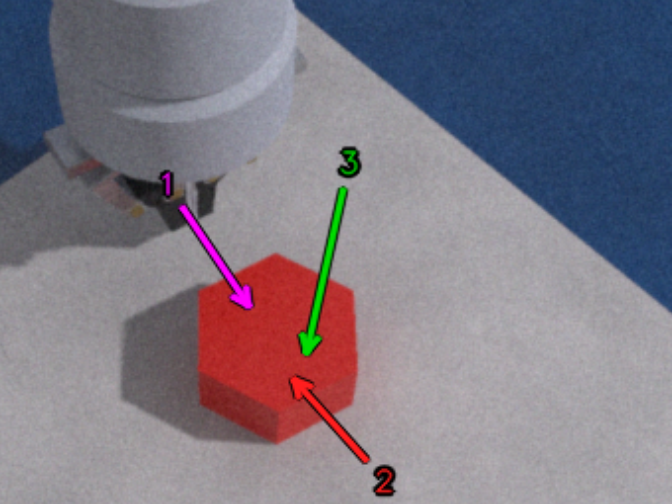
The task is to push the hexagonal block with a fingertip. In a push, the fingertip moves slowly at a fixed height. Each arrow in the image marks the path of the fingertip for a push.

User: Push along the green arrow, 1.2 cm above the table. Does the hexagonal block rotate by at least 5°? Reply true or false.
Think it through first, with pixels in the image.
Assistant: The push goes from [343, 189] to [306, 352].
In the image, it goes mostly down.
The center of mass is at [276, 347].
The push's line passes right of the center of mass.
Pushing down, right of the center of mass, turns it clockwise.
Answer: true
